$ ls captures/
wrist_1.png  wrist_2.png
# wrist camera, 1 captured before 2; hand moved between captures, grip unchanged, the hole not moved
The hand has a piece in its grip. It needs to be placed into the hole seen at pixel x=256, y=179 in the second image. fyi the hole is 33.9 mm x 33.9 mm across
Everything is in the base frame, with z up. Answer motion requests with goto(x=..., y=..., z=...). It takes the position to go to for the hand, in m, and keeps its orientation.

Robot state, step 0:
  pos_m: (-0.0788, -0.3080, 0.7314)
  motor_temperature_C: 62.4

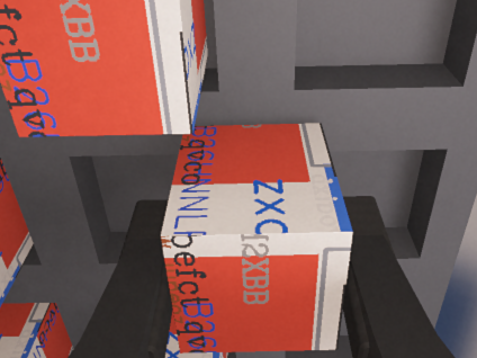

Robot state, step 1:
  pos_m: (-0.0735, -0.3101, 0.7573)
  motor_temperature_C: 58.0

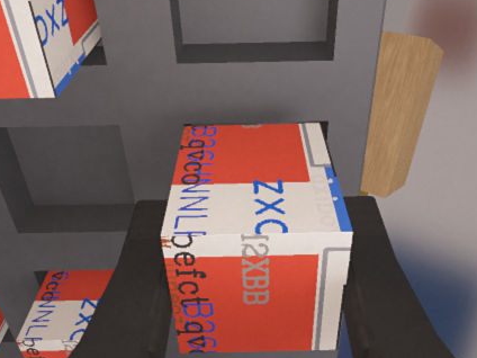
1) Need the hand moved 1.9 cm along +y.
goto(x=-0.0735, y=-0.2911, z=0.7573)
